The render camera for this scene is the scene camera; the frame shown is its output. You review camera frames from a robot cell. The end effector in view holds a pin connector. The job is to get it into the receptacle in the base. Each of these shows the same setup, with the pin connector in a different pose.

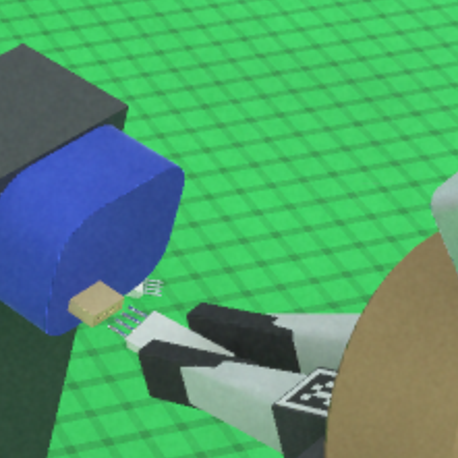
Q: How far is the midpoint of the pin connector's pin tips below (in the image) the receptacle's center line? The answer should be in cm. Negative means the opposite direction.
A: -0.1
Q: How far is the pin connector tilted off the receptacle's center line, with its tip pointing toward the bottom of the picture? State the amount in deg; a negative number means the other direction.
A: +4
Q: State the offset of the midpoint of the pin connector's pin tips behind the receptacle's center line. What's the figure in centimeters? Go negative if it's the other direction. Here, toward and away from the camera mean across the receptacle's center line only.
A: +0.1
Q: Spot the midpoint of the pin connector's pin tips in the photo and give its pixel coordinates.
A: (118, 316)

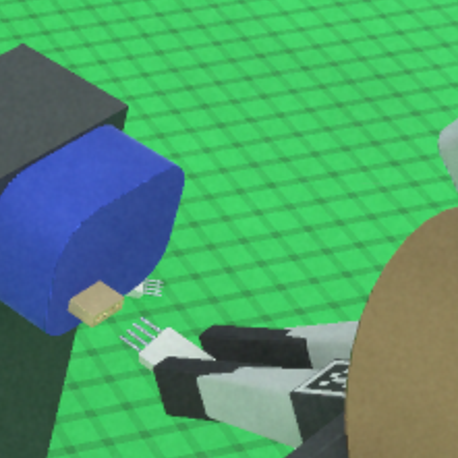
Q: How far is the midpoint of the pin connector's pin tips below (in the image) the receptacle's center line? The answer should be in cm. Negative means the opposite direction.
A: 0.0
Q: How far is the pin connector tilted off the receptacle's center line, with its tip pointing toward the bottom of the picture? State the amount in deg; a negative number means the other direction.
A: -1
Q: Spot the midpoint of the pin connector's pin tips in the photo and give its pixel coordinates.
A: (130, 327)

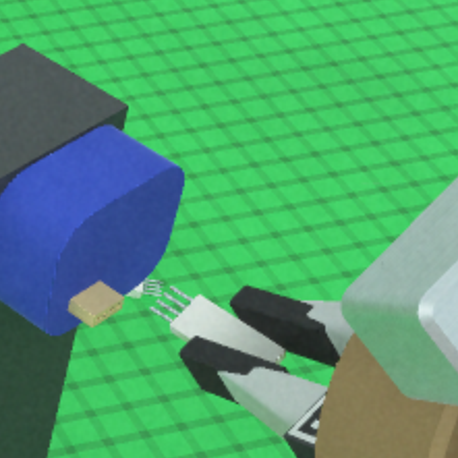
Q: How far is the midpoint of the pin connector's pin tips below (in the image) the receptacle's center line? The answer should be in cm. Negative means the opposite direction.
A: -1.1
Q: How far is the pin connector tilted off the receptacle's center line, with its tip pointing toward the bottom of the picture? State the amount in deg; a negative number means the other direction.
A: +1
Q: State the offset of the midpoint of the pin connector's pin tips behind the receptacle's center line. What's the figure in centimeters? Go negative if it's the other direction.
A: -0.4
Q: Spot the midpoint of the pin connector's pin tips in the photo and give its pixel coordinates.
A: (160, 297)

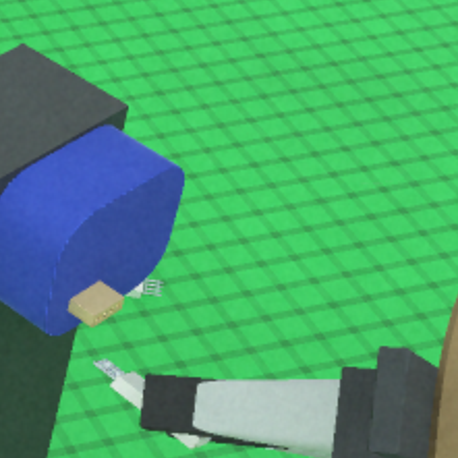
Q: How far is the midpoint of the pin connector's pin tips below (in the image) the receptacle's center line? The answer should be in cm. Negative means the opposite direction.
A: +1.2
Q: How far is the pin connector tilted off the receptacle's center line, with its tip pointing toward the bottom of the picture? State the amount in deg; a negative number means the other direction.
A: -2
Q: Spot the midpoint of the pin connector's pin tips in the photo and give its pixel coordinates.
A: (99, 361)

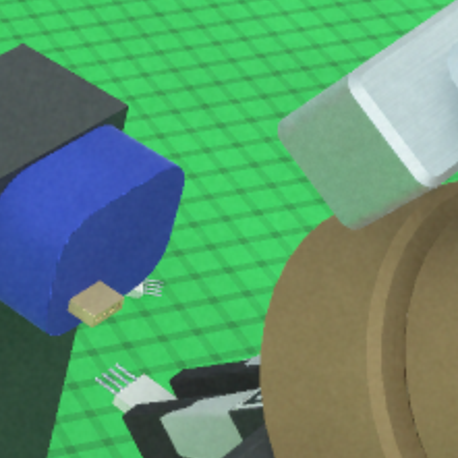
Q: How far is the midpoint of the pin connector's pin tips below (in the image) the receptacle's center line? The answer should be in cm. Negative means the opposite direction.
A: +1.3
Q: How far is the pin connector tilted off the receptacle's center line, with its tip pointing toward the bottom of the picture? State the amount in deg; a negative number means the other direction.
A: -1
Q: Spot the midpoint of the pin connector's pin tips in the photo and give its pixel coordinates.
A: (106, 371)
